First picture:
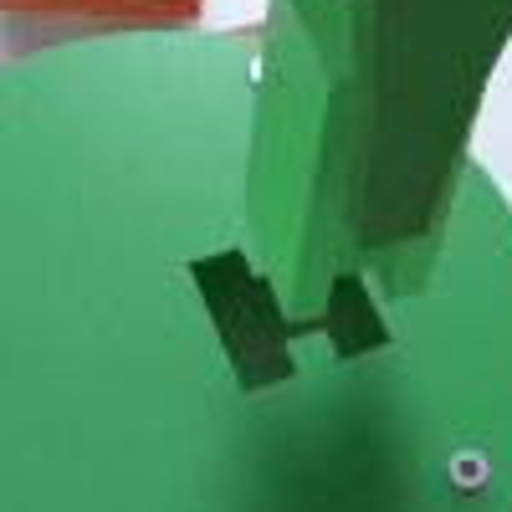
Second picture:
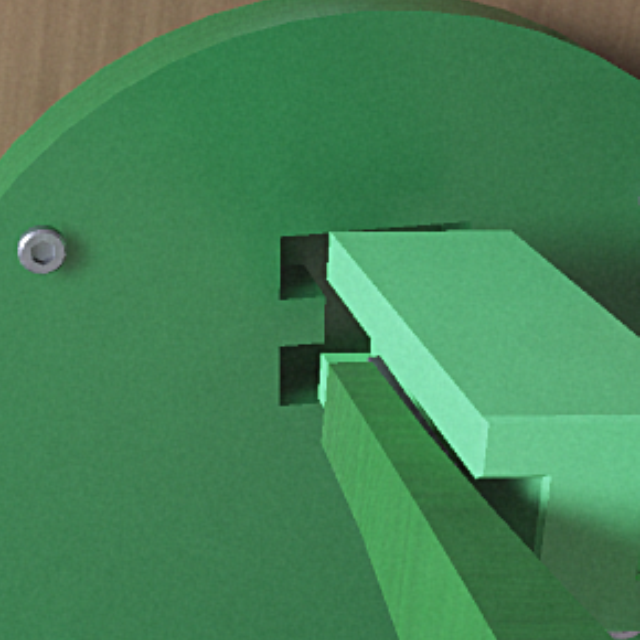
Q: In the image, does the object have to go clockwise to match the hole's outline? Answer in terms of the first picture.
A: No.
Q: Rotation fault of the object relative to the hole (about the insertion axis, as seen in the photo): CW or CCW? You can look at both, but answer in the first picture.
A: CW
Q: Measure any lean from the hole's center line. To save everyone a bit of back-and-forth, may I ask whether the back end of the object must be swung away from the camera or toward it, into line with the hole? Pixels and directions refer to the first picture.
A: Toward
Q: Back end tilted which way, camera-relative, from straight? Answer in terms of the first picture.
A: Away from the camera.
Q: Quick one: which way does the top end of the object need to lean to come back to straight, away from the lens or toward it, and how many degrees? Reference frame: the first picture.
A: Toward the lens, 3°
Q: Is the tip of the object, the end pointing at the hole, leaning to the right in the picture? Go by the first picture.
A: No
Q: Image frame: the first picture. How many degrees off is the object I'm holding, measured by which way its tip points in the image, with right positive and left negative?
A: -3°
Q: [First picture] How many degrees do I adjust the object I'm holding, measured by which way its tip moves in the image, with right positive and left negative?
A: 3°
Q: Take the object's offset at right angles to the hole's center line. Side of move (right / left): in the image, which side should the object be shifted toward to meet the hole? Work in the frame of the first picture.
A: Left
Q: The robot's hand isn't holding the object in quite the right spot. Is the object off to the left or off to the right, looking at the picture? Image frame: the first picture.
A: It's off to the right.
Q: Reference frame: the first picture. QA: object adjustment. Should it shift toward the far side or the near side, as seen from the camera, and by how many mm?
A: Near side, 2 mm
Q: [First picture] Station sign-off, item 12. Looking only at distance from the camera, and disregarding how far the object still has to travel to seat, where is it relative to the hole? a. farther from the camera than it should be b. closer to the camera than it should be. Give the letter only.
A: a
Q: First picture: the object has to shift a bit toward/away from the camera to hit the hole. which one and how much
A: toward, 2 mm
